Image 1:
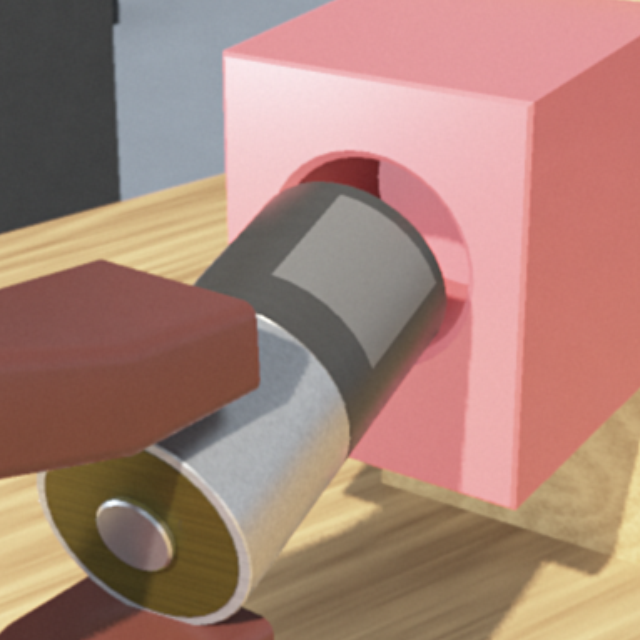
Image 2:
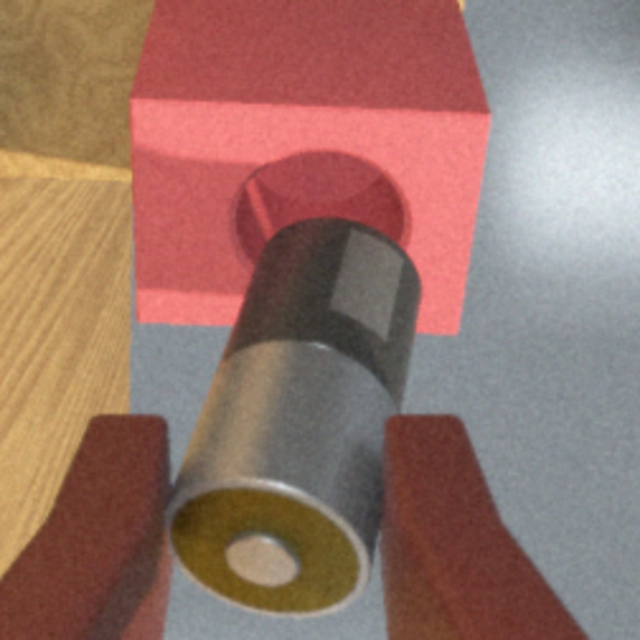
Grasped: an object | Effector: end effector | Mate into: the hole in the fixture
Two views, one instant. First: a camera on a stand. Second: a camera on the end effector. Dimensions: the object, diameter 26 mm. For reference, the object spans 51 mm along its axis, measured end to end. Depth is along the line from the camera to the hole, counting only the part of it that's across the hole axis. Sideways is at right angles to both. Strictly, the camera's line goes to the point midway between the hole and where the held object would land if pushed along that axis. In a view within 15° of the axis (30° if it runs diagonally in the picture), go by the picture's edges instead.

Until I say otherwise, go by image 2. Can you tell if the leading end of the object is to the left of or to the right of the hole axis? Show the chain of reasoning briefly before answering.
Tip at (339, 282), hole at (319, 227)
Gap along the axis ≈ 10.2 mm
Pushed straight in, it lands at (337, 244)
Its miss has a component of 16.8 px to the right
Scale that way ≈ 6.21 px/mm
Offset = 16.8 / 6.21 = 2.7 mm
=> right
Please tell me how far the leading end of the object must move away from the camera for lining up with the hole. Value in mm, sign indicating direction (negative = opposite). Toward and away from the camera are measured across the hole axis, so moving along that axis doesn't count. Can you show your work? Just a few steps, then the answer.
Image 2: tip at (339, 282), hole at (319, 227)
Image 1: tip at (347, 271), hole at (366, 260)
Let g be the gap along the axis, d the offset away from image 2's camera, and s the offset to the right in image 2
s ≈ 2.7 mm
In image 2 it looks 8.5 mm out along the axis: 0.57 g + 0.82 d - 0.01 s = 8.5
In image 1 it looks 2.7 mm out along the axis: 0.6 g - 0.64 d - 0.47 s = 2.7
Solving: g = 10.2 mm, d = 3.3 mm
=> -3.3
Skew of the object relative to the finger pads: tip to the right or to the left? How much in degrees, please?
right, 12 degrees
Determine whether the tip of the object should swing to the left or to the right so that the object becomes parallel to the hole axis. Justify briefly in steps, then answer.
Tip at (339, 282)
50 mm back along its center line: (263, 553)
If it were straight, that would be at (350, 543)
The difference has a component of 87.7 px to the left
At about 8.43 px/mm, that's 87.7 / 8.43 = 10.4 mm
Its back end leans asin(10.4 / 50) = 12° that way, so its tip points to the right
=> left
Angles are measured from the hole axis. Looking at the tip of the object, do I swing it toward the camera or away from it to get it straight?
Away
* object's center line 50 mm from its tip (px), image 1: (138, 530)
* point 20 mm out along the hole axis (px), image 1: (283, 317)
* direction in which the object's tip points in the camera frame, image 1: [0.54, -0.51, 0.67]
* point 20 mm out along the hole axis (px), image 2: (321, 305)
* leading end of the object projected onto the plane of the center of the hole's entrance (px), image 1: (388, 244)
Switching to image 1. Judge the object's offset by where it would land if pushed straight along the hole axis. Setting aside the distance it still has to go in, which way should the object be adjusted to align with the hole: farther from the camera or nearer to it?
Farther
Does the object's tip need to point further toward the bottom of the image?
Yes
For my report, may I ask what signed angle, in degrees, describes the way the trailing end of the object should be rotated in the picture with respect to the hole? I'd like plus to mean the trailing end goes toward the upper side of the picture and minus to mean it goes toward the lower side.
+12°
